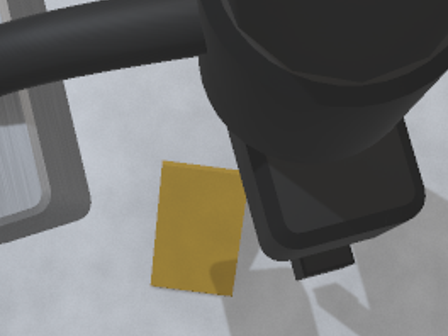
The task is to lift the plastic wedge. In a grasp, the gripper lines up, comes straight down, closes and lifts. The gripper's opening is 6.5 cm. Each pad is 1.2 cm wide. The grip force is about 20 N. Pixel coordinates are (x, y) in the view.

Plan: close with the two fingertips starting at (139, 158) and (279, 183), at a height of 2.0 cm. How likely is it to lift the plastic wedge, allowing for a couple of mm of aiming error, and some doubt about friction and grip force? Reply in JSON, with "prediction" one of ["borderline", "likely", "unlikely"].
{"prediction": "likely"}
